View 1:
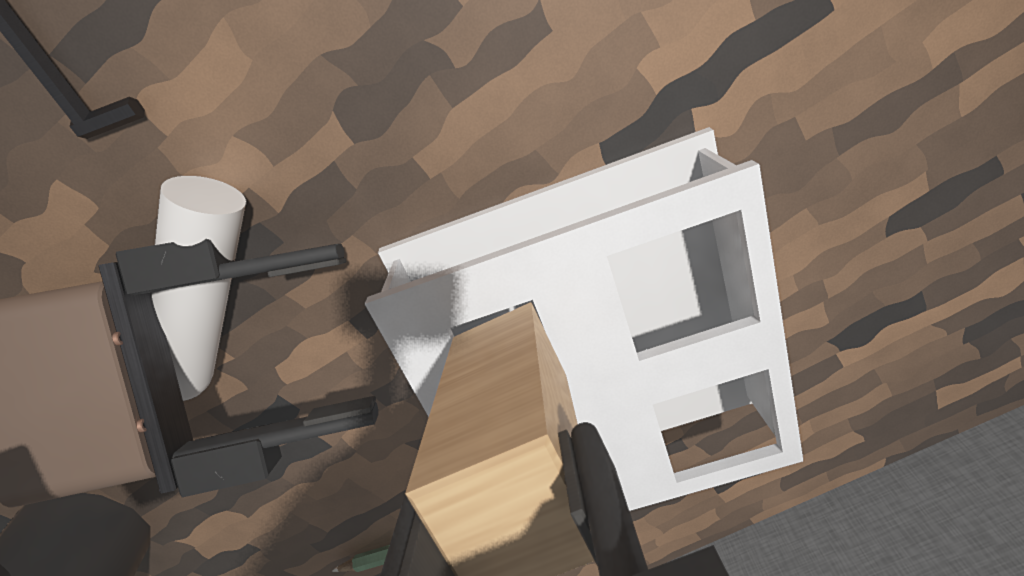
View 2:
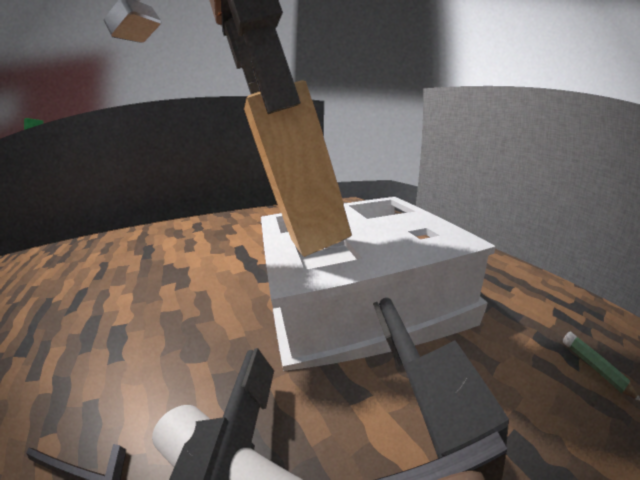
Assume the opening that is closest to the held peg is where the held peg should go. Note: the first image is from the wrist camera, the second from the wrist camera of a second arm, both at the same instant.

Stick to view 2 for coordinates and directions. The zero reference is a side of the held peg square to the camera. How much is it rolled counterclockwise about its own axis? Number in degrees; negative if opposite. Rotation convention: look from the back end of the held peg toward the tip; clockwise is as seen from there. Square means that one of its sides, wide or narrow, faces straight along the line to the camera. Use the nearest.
+12
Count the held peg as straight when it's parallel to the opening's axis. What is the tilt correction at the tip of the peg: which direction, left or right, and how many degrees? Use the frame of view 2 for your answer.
Left, 12°
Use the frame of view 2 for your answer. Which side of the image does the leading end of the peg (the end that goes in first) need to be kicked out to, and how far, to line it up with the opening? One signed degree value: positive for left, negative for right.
12°
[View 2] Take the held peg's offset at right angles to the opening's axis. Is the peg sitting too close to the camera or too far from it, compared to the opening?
Too far
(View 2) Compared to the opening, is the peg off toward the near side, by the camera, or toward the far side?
Toward the far side, 2.1 mm.
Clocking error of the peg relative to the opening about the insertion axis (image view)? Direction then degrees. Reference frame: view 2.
CCW 5 deg
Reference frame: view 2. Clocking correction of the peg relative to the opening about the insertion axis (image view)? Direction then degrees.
CW 5 deg
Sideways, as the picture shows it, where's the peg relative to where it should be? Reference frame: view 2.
Too far left
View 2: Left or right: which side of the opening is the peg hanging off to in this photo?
left
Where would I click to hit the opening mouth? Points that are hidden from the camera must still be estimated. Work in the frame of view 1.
(505, 350)
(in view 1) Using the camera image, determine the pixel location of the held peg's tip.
(510, 354)
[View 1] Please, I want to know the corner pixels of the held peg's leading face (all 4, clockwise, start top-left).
(458, 337), (529, 305), (561, 372), (492, 402)
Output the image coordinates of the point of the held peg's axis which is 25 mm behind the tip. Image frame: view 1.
(510, 384)
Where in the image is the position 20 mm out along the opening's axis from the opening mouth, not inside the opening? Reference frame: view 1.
(506, 382)
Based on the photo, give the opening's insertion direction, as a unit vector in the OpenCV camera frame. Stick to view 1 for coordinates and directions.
[-0.04, -0.45, 0.89]
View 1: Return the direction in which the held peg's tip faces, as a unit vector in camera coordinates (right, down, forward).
[0.00, -0.26, 0.97]
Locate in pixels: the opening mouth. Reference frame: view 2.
(326, 252)
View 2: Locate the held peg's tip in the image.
(320, 239)
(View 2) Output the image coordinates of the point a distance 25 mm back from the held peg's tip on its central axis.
(307, 202)
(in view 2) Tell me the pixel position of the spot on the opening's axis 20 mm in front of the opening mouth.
(323, 221)
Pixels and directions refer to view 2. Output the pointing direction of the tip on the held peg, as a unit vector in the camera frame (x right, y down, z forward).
[0.29, 0.87, 0.40]
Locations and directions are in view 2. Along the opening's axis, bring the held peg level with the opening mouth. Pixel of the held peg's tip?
(321, 251)
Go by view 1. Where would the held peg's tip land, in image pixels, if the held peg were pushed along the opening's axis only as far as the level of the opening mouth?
(509, 343)
